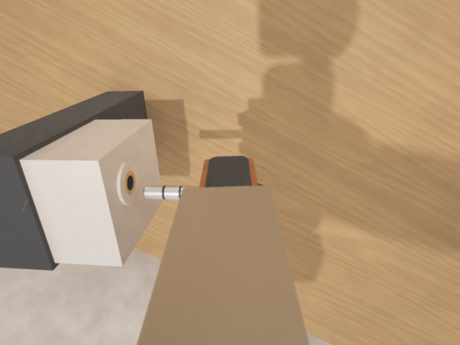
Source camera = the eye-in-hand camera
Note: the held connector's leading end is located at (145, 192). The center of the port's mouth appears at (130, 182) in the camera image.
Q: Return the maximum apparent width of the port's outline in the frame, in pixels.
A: 15 px
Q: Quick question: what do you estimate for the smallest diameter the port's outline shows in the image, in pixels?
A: 7 px
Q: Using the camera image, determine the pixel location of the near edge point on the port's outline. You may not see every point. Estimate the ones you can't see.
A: (126, 182)
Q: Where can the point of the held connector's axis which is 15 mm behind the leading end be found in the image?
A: (177, 192)
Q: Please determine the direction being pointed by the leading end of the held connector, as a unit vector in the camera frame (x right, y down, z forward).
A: [-0.99, -0.01, 0.13]
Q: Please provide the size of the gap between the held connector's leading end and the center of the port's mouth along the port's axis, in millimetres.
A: 8 mm
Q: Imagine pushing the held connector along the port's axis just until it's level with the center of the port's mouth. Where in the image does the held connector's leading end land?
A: (127, 191)
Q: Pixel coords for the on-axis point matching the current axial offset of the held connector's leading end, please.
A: (147, 183)
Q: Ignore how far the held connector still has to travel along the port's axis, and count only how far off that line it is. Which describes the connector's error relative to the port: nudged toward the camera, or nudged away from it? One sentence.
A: It's nudged toward the camera.
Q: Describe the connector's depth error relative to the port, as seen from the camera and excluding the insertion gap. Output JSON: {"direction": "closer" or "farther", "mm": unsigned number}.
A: {"direction": "closer", "mm": 2}
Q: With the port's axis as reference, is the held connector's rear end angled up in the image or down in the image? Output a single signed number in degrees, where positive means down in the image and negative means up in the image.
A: 0
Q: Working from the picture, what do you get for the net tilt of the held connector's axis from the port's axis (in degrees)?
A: 0°
